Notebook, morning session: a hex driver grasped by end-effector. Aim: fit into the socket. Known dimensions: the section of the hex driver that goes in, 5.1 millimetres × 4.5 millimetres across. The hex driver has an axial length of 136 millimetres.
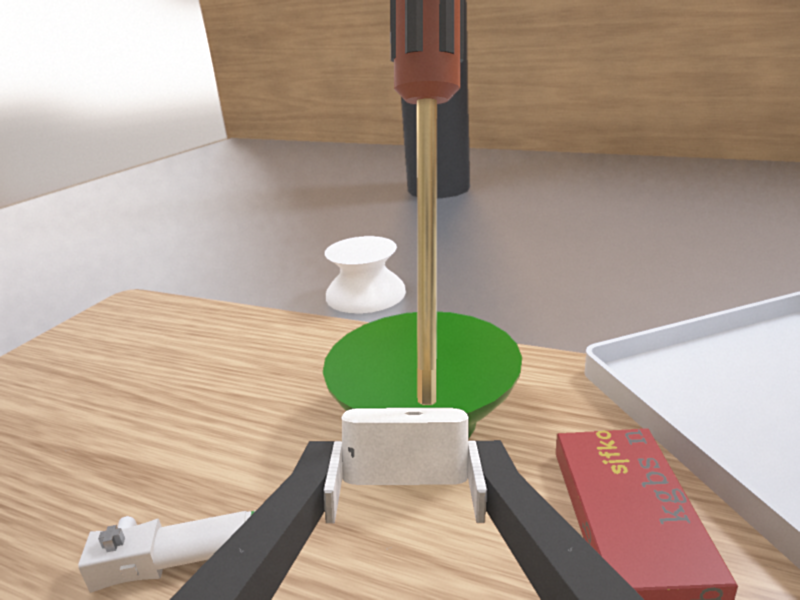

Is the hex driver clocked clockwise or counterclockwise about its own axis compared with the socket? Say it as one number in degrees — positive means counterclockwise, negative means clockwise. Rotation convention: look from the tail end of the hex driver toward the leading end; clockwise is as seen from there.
-3

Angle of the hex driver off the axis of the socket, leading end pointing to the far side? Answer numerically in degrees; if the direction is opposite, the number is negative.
5
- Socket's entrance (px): [413, 413]
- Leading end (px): [426, 402]
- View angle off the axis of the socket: 76 degrees
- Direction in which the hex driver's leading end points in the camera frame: [0.01, 0.99, 0.13]
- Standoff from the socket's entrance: 2.5 mm
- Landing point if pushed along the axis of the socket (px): [426, 411]
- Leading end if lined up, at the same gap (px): [413, 404]
